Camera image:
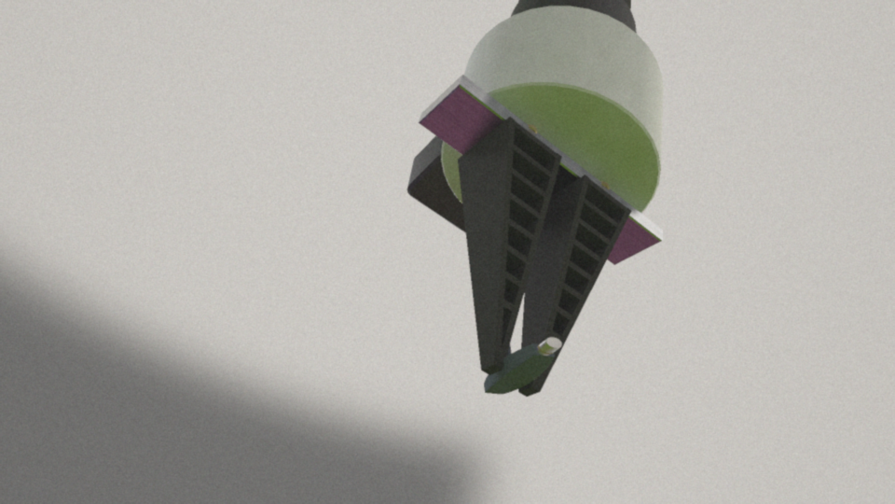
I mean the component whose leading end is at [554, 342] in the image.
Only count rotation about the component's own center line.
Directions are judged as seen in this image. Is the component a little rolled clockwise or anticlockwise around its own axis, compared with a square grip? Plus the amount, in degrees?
anticlockwise, 18 degrees
